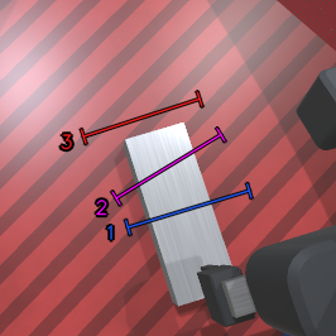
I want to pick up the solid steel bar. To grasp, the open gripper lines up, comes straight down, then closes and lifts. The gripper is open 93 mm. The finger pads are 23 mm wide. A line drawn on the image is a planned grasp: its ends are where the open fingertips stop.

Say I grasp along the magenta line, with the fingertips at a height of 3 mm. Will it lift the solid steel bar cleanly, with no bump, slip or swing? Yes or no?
No
